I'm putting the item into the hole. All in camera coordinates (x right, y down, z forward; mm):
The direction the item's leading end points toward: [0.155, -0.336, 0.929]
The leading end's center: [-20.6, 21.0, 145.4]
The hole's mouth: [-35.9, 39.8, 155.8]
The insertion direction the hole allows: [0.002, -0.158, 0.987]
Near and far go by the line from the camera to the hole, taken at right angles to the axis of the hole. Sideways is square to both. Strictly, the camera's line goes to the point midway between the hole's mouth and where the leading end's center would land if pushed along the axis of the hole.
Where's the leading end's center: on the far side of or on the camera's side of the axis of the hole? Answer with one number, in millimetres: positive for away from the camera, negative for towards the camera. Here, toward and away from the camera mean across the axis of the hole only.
-25.0

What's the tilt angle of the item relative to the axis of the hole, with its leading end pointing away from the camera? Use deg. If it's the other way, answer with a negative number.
-13.6

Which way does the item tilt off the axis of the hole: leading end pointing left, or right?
Right

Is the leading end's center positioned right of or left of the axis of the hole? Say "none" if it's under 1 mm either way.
Right
